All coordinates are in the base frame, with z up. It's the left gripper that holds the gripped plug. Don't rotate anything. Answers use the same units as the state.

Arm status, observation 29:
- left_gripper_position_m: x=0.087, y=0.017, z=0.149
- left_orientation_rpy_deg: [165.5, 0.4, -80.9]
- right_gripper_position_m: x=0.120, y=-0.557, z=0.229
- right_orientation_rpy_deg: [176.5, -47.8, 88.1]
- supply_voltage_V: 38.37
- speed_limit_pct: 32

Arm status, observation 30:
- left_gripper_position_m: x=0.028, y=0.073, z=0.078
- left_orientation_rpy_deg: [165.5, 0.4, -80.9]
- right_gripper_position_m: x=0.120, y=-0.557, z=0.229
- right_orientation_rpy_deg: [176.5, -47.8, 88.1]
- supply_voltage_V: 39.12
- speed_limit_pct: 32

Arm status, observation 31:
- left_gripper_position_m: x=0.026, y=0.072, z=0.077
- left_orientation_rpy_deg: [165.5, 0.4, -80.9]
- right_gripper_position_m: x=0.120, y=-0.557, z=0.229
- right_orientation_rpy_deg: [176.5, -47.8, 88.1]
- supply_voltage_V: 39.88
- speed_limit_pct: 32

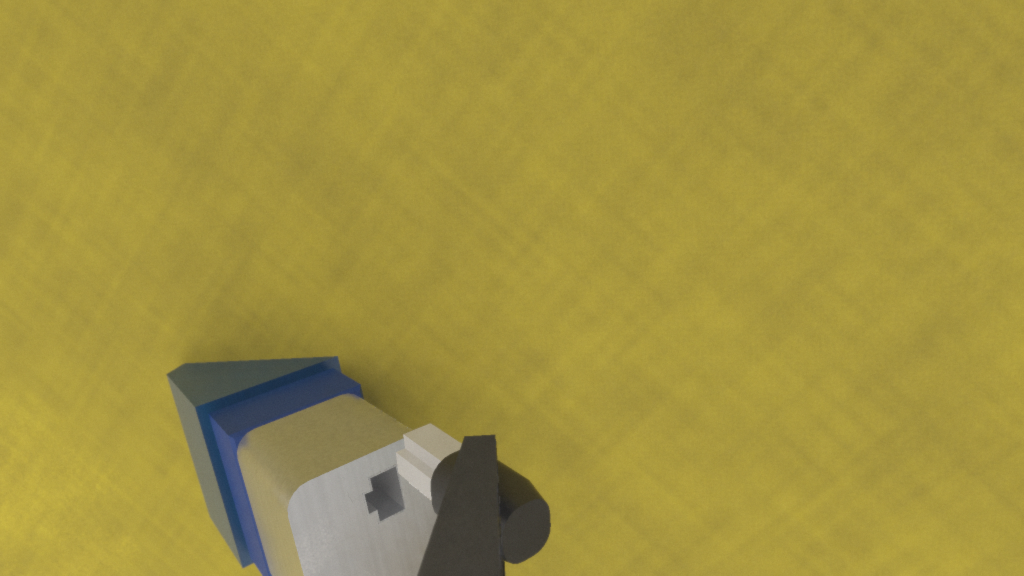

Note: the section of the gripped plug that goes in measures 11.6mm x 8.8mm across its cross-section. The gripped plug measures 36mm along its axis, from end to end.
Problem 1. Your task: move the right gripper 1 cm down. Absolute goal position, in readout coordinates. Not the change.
x=0.120, y=-0.557, z=0.219
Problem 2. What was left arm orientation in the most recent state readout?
[165.5, 0.4, -80.9]
